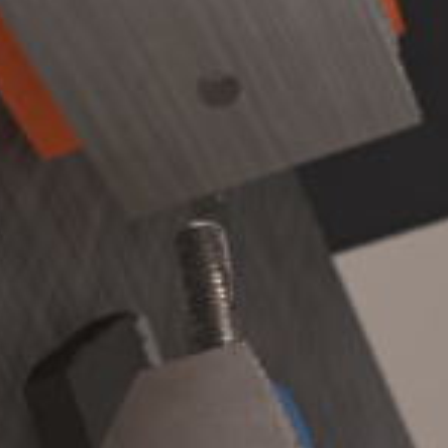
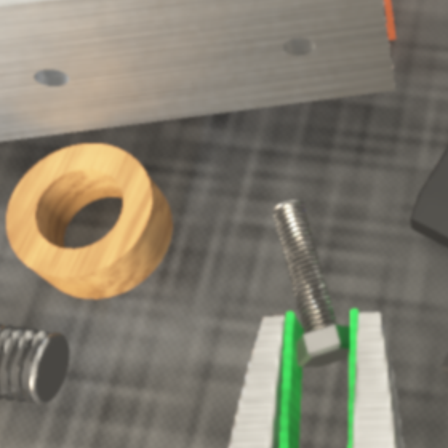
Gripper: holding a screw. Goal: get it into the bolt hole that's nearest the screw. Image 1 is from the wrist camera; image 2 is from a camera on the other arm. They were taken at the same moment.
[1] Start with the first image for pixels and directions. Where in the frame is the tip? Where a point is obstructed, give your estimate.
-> (200, 236)

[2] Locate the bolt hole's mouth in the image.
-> (217, 89)

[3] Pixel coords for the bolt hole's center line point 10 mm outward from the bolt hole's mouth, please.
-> (222, 134)

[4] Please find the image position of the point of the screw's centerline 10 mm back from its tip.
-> (209, 308)

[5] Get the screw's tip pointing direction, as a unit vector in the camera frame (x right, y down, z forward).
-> [-0.04, -0.70, 0.71]

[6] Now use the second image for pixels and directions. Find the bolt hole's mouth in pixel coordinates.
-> (299, 46)

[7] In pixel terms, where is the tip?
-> (287, 207)

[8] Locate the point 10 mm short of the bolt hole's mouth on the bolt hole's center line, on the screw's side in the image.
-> (302, 90)

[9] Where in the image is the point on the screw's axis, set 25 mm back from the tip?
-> (322, 335)

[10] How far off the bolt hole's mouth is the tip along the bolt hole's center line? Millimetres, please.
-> 33 mm

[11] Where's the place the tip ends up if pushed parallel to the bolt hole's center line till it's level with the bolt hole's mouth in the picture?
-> (278, 56)

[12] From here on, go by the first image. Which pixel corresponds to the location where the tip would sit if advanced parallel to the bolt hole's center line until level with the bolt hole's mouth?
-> (188, 71)

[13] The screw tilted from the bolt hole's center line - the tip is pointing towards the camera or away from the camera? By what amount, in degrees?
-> Towards, 10°

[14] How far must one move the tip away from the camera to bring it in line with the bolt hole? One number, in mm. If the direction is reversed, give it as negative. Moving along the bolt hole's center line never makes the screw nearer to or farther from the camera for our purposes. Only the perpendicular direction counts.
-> 4

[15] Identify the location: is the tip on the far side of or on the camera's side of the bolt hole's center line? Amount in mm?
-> Camera's side, 4 mm
